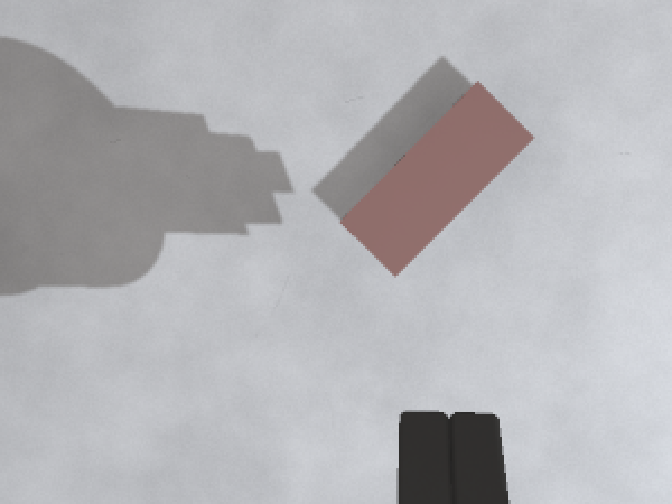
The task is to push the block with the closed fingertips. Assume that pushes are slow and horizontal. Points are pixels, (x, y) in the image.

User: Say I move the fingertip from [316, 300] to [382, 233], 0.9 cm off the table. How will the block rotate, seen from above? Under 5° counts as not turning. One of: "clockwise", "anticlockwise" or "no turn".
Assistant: no turn
